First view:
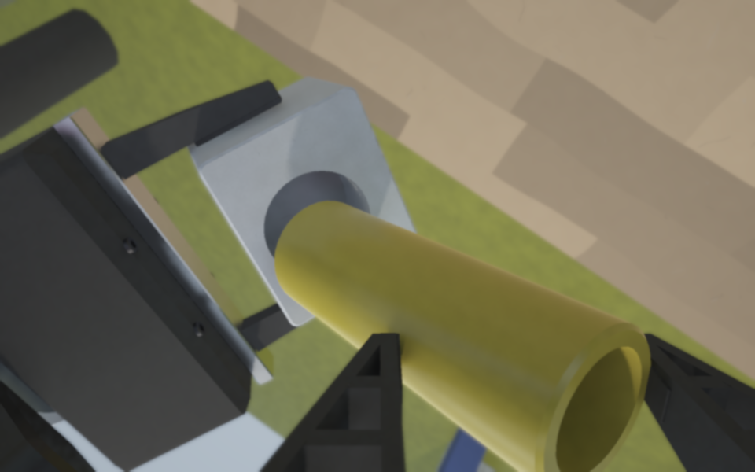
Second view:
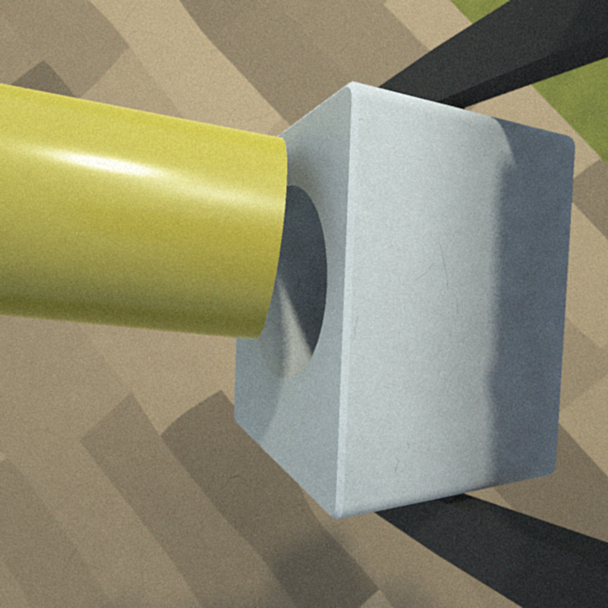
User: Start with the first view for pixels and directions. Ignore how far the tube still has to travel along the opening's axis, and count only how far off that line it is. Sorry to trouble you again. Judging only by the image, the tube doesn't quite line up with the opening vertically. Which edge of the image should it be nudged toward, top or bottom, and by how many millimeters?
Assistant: Top, 7 mm
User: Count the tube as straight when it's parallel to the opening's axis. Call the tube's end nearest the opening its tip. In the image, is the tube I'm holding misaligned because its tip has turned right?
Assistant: No
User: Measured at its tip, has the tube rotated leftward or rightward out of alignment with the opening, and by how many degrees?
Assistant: Leftward, 14°
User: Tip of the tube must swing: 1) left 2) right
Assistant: 2
